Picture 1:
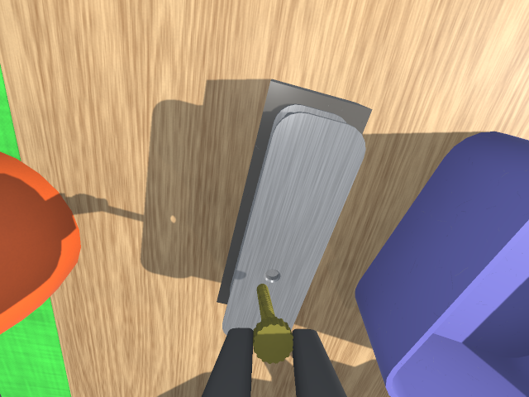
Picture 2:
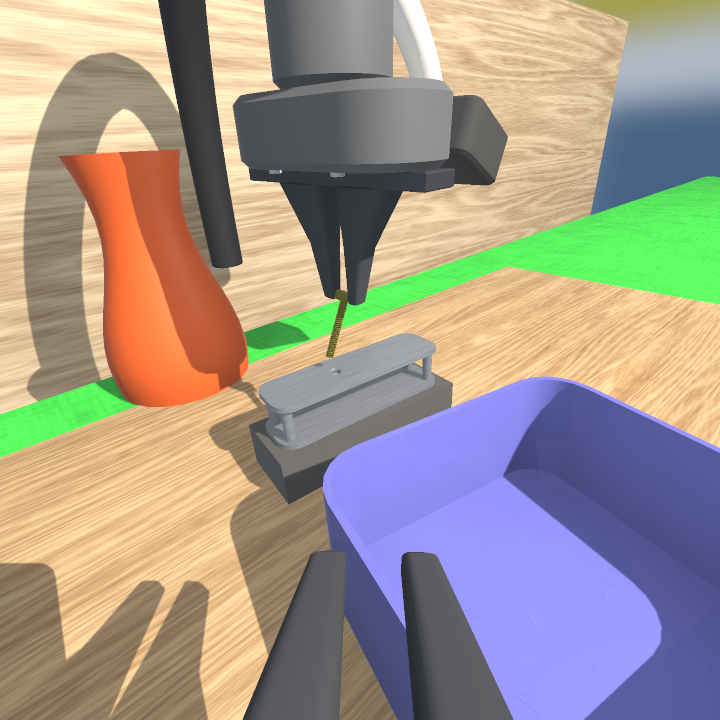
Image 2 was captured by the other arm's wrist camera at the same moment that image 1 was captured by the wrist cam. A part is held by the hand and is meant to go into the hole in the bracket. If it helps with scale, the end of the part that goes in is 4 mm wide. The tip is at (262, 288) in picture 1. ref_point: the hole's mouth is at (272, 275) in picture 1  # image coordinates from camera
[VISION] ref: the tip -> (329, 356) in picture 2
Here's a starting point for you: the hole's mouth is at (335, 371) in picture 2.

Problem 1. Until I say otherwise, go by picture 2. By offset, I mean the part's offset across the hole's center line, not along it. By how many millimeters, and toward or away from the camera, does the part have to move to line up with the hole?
2.5 mm toward the camera.
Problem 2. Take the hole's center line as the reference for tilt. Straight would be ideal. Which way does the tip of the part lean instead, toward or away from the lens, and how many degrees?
Toward the lens, 9°
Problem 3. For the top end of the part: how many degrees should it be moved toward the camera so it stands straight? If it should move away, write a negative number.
+9°
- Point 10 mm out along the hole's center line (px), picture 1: (271, 296)
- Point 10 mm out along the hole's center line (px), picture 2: (333, 352)
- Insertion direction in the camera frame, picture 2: [0.06, 0.88, 0.47]
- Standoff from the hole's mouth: 7.0 mm
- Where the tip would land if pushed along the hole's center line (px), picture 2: (330, 369)
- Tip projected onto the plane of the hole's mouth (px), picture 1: (263, 275)
